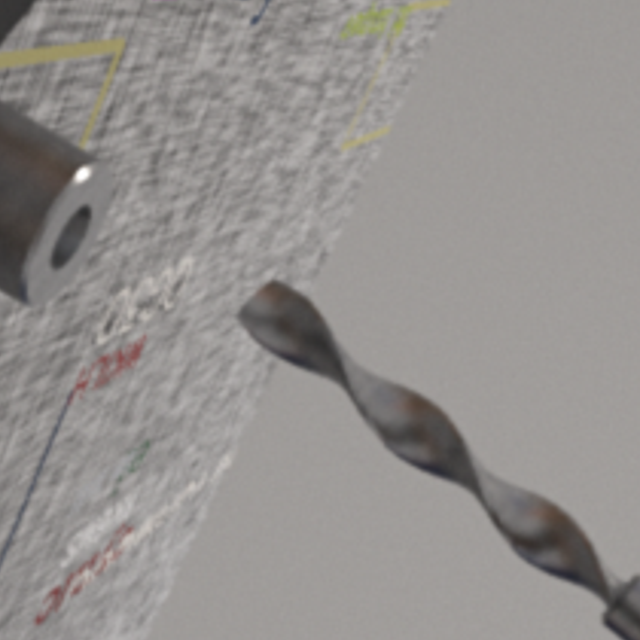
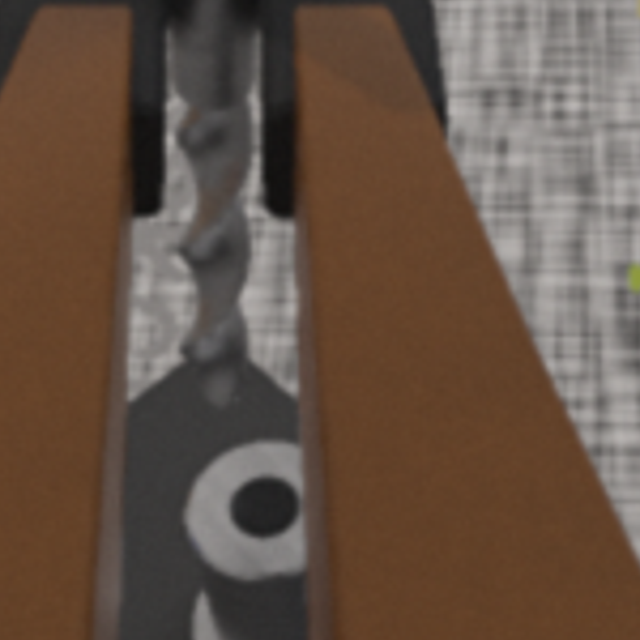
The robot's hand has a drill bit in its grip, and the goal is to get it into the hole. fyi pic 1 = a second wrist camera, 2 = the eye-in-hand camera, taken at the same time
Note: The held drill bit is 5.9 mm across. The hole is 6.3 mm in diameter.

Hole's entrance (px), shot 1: (71, 237)
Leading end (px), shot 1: (255, 298)
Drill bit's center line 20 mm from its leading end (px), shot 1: (436, 446)
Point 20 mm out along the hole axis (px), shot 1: (281, 360)
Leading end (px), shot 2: (213, 379)
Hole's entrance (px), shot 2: (264, 506)
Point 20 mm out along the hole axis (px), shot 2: (235, 373)
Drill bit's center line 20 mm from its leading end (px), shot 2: (213, 247)
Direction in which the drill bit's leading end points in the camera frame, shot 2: [0.00, 0.62, 0.78]
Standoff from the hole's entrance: 15.2 mm
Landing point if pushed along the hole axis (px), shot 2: (236, 480)
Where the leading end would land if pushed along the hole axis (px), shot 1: (95, 204)
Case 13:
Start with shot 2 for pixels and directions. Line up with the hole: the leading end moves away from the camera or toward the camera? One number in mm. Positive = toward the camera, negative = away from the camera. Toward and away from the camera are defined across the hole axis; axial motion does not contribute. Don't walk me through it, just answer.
3.3
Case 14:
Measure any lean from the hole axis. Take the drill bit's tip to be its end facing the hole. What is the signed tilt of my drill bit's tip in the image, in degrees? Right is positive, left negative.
-7°
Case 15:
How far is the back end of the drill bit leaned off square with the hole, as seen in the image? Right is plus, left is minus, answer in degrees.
7°
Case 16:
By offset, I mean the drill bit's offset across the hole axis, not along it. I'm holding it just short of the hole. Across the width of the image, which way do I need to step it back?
To the right.
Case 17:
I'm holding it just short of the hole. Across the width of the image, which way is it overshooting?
To the left.
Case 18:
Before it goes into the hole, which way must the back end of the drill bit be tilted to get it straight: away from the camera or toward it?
The back end must be tilted 7° away from the camera.
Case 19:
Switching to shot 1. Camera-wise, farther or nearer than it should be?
Farther
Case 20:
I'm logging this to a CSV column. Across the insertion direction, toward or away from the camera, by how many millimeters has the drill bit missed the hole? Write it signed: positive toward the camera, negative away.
-1.5
